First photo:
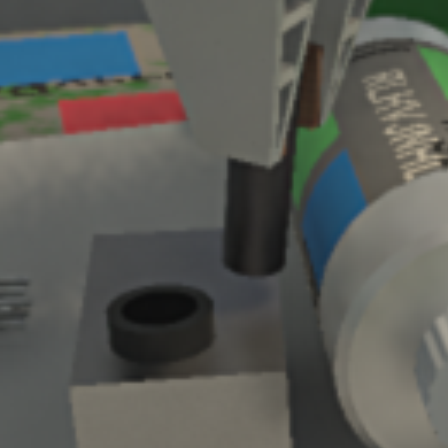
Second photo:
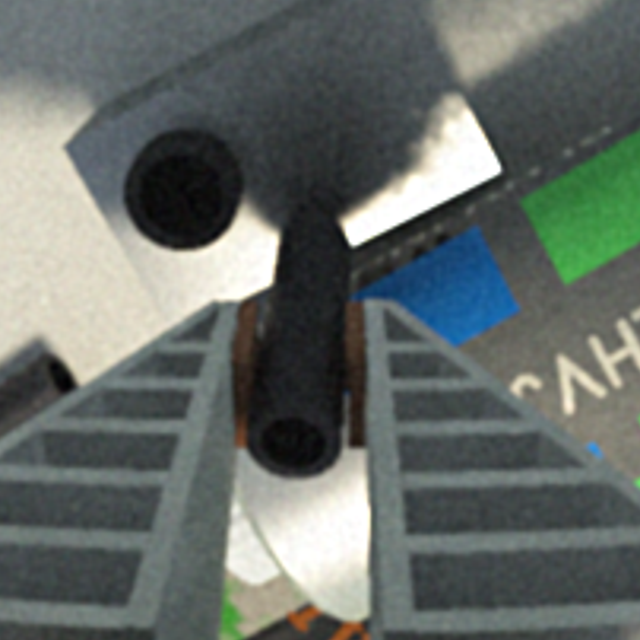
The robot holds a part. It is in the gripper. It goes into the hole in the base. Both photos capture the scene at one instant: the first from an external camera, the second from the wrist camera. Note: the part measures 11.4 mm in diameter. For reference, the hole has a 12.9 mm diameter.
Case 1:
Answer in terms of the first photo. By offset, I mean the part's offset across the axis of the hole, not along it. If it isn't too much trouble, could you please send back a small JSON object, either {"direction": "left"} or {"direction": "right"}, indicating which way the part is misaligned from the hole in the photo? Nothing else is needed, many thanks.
{"direction": "right"}

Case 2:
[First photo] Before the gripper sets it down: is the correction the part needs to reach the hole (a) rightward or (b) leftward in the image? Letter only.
b

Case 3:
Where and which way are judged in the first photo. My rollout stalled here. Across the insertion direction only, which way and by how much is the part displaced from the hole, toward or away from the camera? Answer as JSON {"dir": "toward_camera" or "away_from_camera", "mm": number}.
{"dir": "away_from_camera", "mm": 13.5}

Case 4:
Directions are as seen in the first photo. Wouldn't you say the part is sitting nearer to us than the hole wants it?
No

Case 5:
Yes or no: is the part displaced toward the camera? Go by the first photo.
No

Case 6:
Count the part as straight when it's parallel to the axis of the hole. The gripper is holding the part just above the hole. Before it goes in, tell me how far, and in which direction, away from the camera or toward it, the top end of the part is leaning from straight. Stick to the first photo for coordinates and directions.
6 degrees, toward the camera

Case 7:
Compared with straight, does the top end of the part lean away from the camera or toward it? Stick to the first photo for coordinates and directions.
toward

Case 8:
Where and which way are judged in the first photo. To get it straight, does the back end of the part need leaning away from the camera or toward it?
Away from the camera

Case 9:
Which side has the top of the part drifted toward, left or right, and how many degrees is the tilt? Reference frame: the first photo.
Right, 7°

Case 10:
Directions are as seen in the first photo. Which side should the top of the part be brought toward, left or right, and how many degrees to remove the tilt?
Left, 7°
